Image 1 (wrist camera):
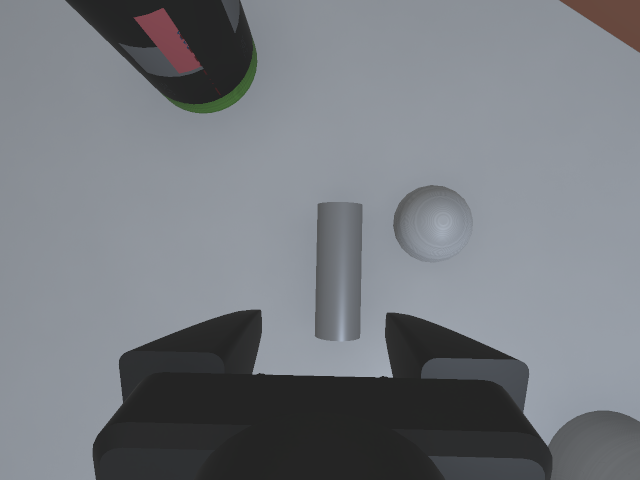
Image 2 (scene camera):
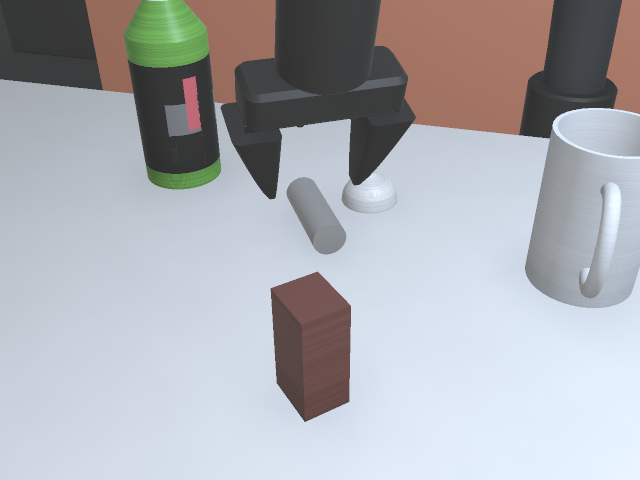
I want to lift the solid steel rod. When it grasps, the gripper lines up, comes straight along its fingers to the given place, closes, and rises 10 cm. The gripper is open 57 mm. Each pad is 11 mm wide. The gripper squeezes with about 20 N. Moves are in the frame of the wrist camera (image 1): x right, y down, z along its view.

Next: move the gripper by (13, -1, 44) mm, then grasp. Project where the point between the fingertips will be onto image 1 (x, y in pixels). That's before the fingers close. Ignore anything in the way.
(345, 304)

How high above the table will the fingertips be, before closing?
6 mm

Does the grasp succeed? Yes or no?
Yes

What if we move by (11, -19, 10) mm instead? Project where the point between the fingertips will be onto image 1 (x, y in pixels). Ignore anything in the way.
(345, 280)

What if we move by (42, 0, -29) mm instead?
(432, 338)

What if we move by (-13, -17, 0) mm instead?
(296, 285)

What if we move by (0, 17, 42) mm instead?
(322, 337)
